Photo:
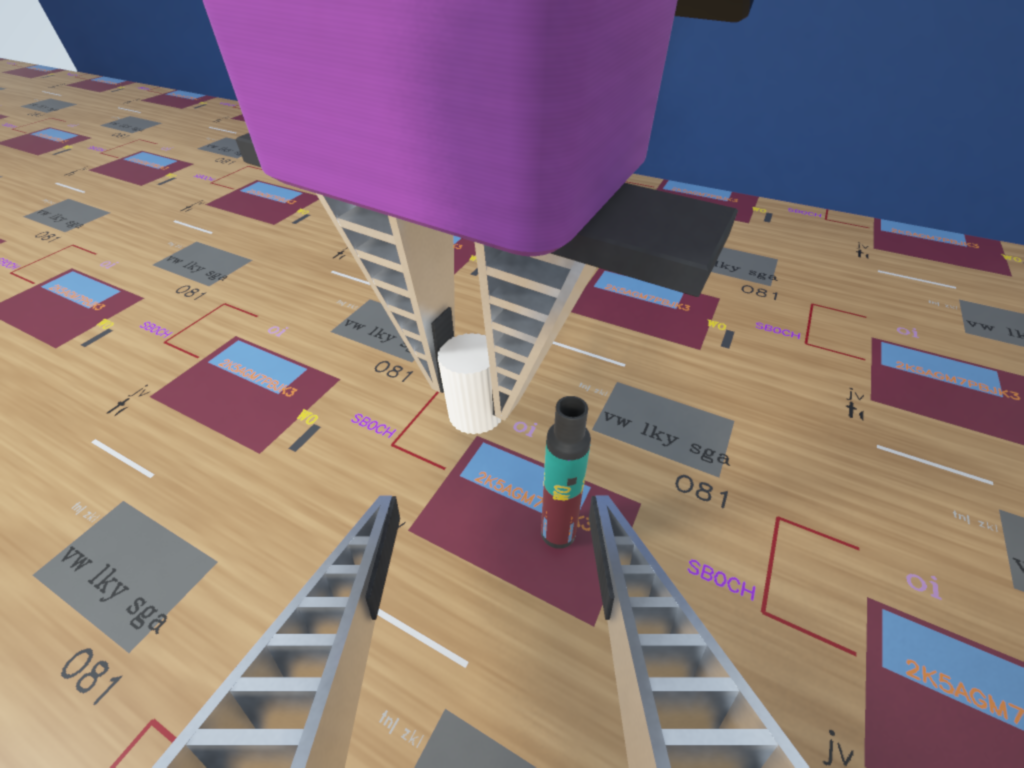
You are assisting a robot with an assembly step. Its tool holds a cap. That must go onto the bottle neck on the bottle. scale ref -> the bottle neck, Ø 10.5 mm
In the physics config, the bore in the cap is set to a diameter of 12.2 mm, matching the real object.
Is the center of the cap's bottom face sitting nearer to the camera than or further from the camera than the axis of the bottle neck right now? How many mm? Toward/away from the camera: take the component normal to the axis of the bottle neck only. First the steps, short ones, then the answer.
Bottom at (476, 412), bottle neck at (572, 407)
Gap along the axis ≈ 0.4 mm
Pushed straight on, it lands at (476, 413)
Its miss has a component of 7.2 px nearer to the camera
Scale that way ≈ 2.34 px/mm
Offset = 7.2 / 2.34 = 3.1 mm
Final answer: nearer, 3.1 mm
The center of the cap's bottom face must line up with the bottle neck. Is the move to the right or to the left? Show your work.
Bottom at (476, 412), bottle neck at (572, 407)
Gap along the axis ≈ 0.4 mm
Pushed straight on, it lands at (476, 413)
Its miss has a component of 95.2 px to the left
Scale that way ≈ 3.13 px/mm
Offset = 95.2 / 3.13 = 30.4 mm
Final answer: right
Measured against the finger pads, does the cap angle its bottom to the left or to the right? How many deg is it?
right, 3°
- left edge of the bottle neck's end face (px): (555, 407)
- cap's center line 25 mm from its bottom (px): (468, 353)
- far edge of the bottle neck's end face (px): (571, 395)
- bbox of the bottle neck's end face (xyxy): [555, 395, 588, 419]
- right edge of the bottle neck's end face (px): (588, 407)
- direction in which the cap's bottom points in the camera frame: [0.04, 0.71, 0.70]
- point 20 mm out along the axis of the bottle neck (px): (577, 361)
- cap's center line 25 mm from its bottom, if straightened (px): (470, 353)
